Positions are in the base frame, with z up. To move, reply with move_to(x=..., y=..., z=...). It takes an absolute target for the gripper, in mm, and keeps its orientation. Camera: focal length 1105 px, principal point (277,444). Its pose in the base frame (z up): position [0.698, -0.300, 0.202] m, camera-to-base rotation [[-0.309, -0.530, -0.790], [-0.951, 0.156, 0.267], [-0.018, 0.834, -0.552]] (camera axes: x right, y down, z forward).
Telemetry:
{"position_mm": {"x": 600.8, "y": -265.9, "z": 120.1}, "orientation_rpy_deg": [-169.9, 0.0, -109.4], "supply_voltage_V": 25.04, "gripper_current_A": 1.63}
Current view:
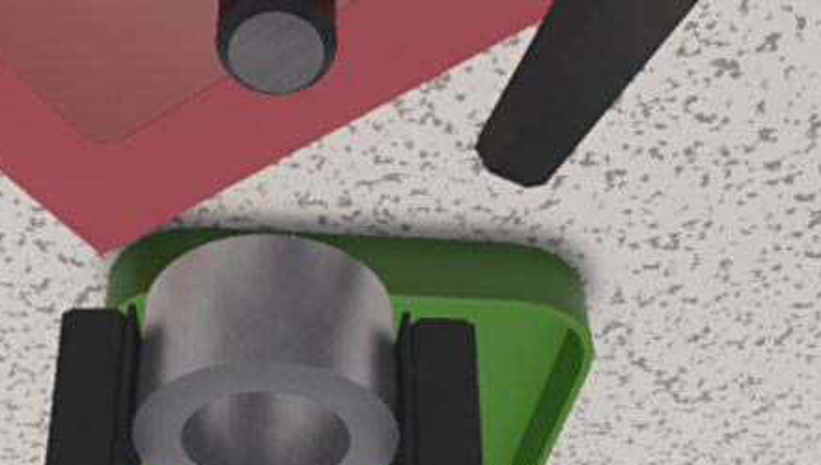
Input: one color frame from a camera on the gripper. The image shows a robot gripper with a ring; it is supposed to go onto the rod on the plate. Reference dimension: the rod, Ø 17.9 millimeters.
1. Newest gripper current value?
1.63 A
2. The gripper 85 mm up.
move_to(x=600.8, y=-265.9, z=205.1)
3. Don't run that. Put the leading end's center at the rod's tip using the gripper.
move_to(x=601.0, y=-265.9, z=70.0)
